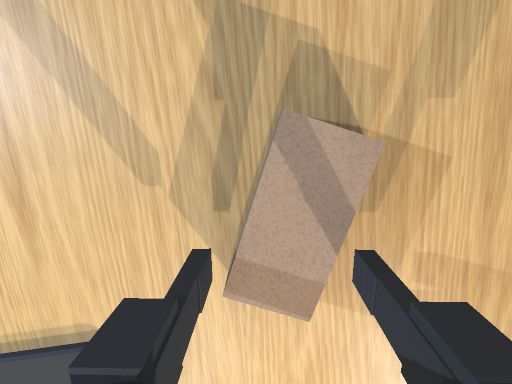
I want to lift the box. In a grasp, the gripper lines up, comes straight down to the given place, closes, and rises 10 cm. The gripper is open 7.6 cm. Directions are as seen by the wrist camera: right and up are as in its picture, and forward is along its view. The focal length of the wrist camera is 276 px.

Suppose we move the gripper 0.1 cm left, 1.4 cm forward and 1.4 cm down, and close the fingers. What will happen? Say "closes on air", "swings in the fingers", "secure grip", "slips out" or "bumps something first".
secure grip
